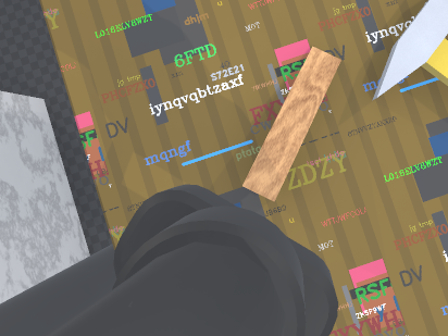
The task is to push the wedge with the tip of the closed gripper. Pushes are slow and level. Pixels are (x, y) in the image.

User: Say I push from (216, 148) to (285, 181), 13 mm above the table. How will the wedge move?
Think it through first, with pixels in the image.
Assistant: In the image, it goes mostly right.
The center of mass is at (284, 140).
The push's line passes below the center of mass.
Pushing right, below the center of mass, turns it counterclockwise.
Answer: It slides, and turns counterclockwise by about 30° (seen from above).
